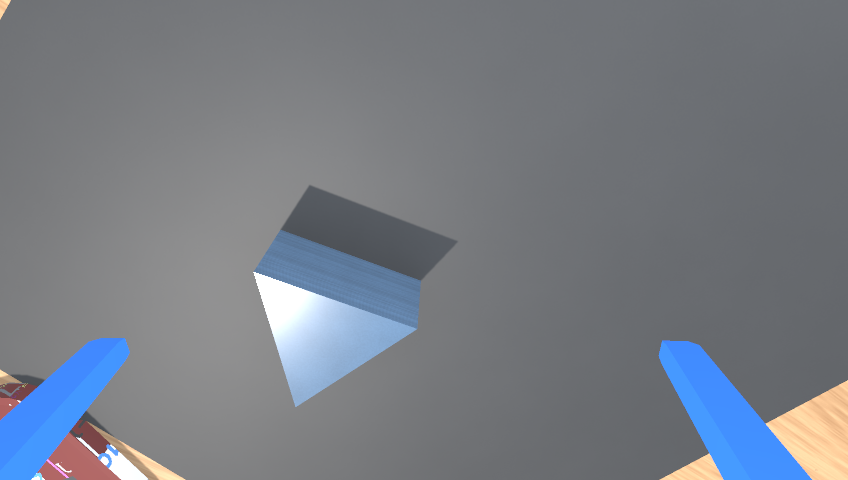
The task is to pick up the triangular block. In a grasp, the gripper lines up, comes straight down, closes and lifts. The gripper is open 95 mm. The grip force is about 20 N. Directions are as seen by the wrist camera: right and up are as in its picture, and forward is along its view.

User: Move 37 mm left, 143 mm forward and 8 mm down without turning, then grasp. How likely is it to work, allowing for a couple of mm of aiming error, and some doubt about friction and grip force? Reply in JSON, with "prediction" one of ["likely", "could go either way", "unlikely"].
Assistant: {"prediction": "likely"}
